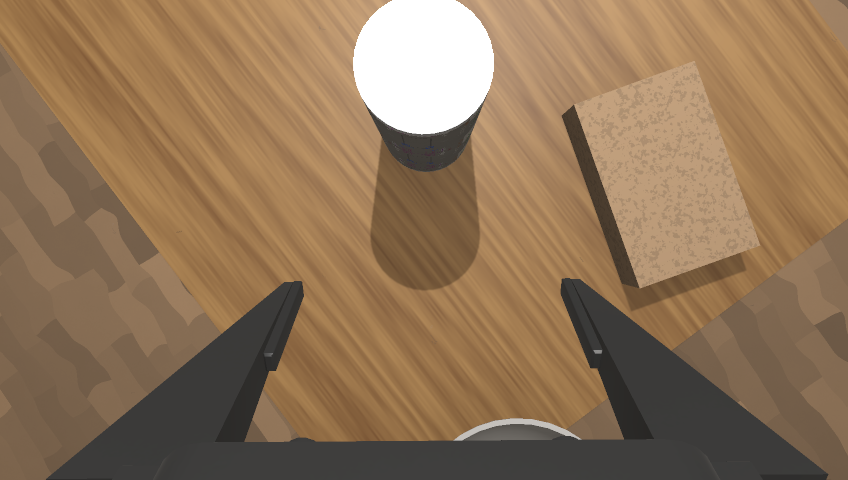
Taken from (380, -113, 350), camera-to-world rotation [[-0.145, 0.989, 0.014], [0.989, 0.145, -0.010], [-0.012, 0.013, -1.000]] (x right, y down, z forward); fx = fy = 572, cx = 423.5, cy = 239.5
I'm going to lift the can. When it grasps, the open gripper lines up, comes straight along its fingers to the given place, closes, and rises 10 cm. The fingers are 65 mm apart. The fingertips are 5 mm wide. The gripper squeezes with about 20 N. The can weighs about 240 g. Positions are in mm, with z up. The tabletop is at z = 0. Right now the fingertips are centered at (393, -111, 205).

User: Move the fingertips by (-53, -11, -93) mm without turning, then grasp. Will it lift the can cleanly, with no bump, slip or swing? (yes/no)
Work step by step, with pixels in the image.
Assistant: Open fingertips: (345, 136) and (502, 134)
Their height above the table: 113 mm
Way in: clear.
The fingers overlap it by 12 mm from their tips.
They meet a corner or a slope.
That's too steep for friction to hold.
Answer: no

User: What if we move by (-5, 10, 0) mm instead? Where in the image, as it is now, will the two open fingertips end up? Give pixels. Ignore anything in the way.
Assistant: (345, 274) and (603, 271)

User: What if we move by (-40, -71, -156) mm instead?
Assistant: (247, 163) and (370, 162)
